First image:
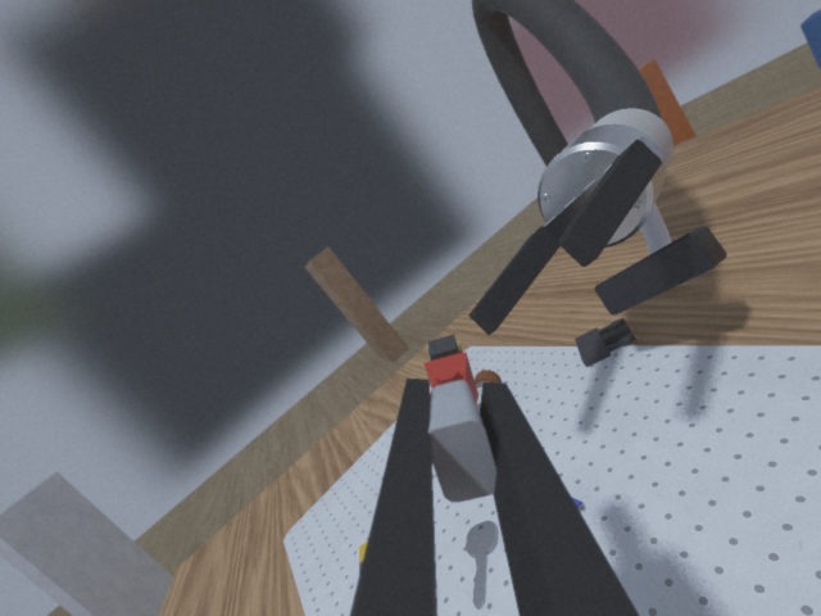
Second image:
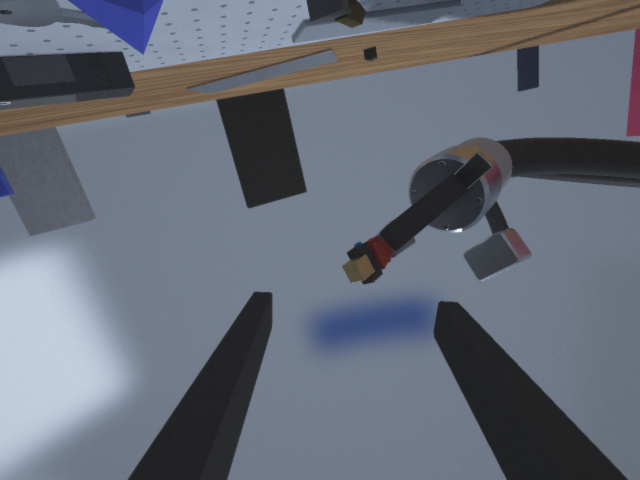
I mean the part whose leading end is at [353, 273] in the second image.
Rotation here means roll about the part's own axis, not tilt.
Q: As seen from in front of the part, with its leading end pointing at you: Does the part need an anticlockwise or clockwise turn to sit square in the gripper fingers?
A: anticlockwise

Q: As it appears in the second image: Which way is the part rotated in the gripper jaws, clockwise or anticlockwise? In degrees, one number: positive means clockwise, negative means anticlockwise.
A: 19
